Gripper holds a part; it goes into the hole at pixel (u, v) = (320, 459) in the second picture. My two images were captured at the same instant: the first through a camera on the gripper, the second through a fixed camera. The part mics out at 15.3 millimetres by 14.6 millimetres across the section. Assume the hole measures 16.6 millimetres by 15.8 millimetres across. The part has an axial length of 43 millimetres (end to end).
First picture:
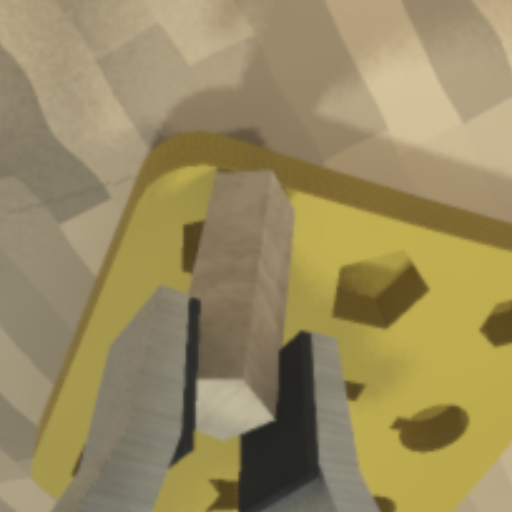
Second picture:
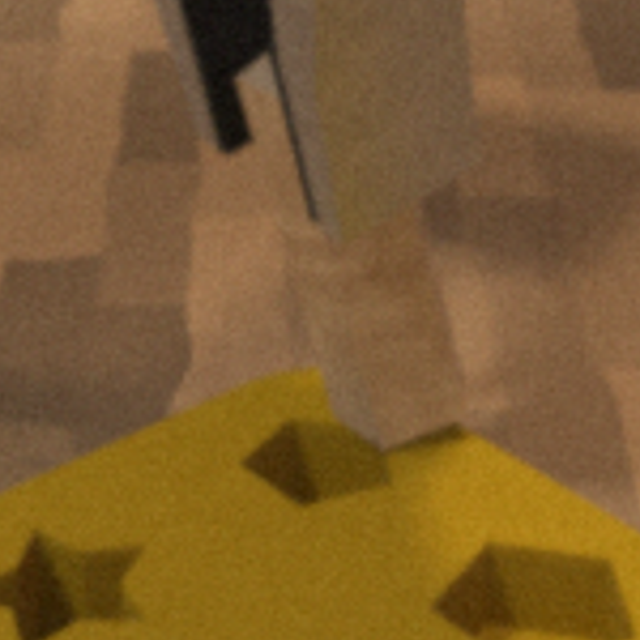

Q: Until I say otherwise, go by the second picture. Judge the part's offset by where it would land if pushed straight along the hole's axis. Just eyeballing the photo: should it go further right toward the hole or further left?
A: It should go further left.
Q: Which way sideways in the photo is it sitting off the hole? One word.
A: right
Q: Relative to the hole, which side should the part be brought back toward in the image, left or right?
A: Left
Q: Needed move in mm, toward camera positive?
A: 8 mm
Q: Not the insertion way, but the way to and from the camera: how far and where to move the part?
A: 8 mm closer to the camera
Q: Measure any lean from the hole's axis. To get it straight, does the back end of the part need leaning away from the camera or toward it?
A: Away from the camera
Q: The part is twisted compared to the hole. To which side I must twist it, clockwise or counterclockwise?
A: Counterclockwise
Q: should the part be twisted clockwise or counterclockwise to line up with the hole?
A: counterclockwise
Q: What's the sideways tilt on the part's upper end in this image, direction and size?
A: Left, 13°
